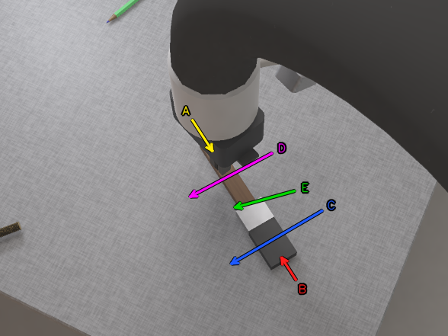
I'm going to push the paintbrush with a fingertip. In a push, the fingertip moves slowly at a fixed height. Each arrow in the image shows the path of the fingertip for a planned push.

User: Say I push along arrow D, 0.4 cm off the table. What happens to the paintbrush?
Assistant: It slides, and turns counterclockwise by about 40° (seen from above).
